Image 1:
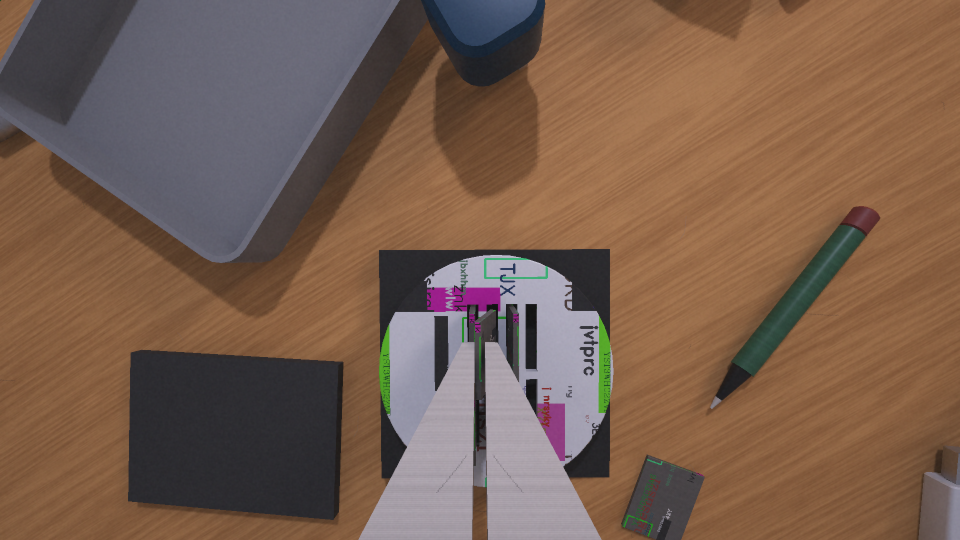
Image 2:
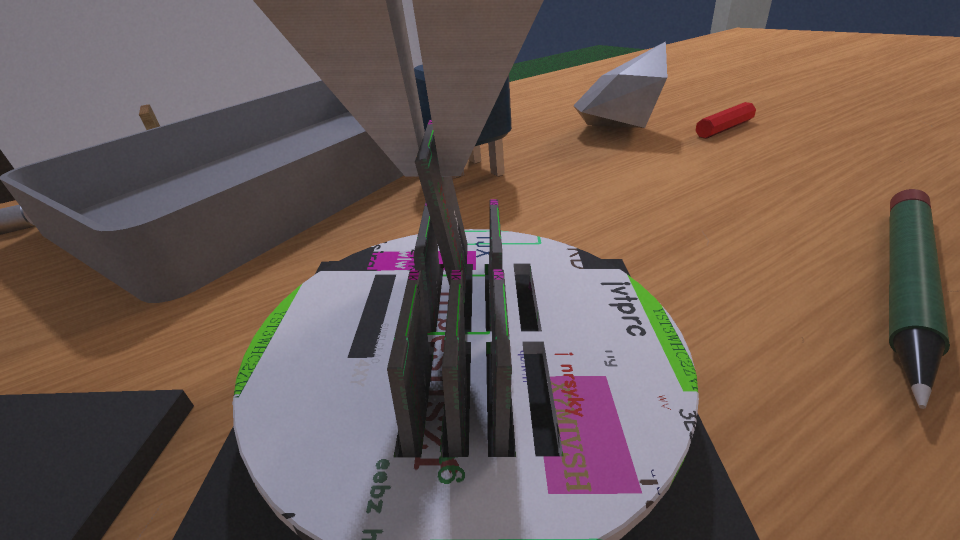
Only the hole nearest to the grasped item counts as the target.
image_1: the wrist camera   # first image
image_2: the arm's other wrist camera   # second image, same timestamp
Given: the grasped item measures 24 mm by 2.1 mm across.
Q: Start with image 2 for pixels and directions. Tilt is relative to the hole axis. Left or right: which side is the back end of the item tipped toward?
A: Left

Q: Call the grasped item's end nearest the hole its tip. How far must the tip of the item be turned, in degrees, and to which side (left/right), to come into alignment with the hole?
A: 10.1 degrees, left
